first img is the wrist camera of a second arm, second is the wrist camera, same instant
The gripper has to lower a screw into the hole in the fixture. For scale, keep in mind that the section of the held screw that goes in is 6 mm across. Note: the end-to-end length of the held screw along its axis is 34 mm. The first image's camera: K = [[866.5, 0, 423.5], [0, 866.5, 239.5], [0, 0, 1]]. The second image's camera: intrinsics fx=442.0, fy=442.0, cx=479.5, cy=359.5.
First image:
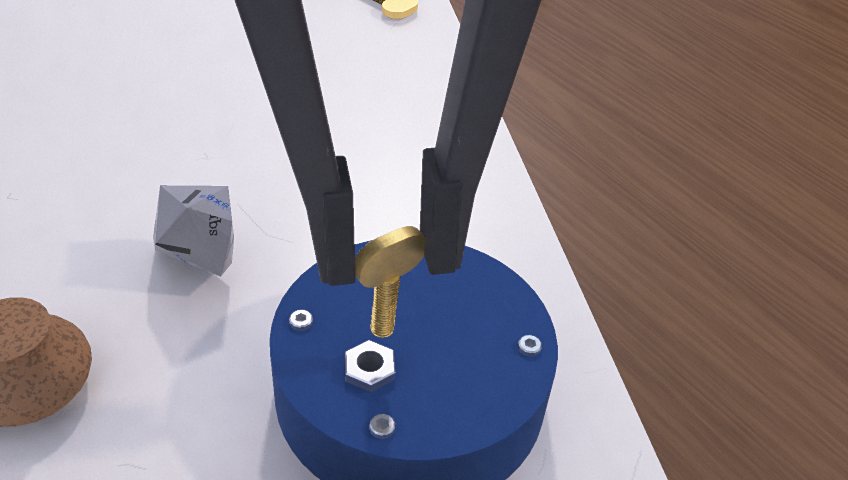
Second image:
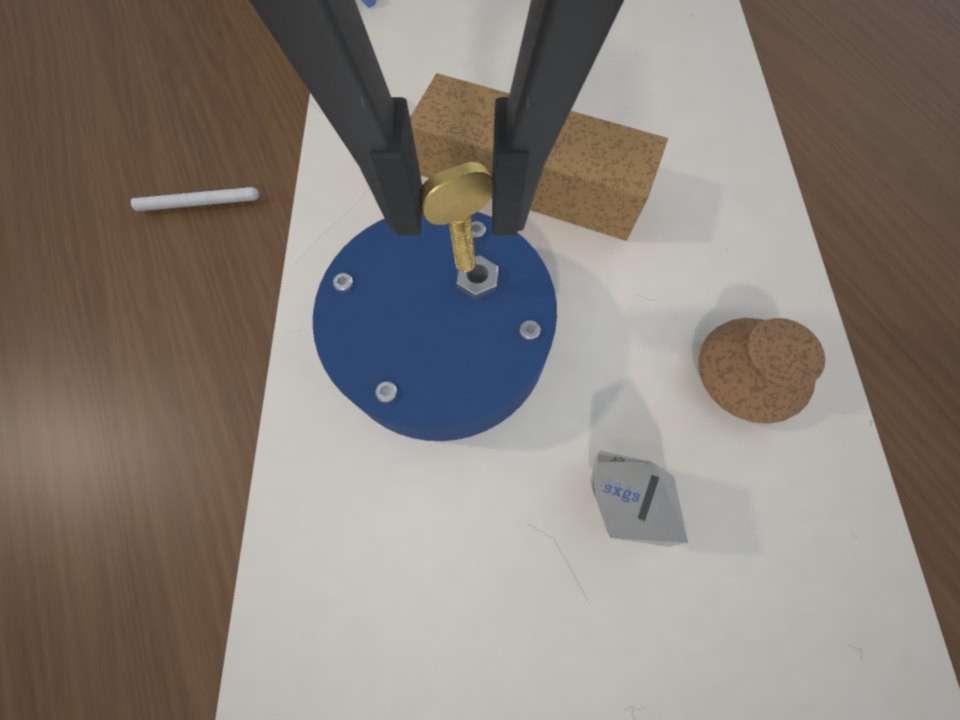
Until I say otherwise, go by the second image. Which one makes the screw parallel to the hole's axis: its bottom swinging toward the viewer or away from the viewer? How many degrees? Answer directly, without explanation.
4° away
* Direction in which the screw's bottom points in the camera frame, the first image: [-0.10, 0.68, 0.73]
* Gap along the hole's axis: 9.5 mm
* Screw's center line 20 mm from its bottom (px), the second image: [459, 217]

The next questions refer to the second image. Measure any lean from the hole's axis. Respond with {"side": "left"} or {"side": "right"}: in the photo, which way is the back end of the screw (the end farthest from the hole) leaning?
{"side": "left"}

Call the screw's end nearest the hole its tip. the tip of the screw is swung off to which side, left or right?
right
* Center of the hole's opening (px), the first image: [370, 361]
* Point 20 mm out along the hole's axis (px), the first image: [371, 309]

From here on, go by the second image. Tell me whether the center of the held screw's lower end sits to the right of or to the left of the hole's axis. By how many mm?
3.4 mm left

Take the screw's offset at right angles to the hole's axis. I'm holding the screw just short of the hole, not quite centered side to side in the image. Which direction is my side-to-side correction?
Rightward.

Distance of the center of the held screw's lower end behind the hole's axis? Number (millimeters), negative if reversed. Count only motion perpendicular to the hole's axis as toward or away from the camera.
-2.1

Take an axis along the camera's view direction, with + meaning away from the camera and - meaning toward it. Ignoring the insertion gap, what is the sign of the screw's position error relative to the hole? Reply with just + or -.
-
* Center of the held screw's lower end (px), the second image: [465, 264]
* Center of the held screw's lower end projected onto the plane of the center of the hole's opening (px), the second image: [467, 280]
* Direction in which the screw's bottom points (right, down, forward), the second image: [0.05, 0.40, 0.91]
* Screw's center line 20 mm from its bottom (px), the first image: [387, 277]
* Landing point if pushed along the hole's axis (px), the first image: [381, 352]
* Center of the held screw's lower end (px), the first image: [382, 328]
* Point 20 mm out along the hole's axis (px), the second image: [475, 236]
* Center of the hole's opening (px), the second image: [477, 273]

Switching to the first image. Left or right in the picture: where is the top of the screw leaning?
Right

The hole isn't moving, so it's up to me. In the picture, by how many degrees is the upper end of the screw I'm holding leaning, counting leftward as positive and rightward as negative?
-3°
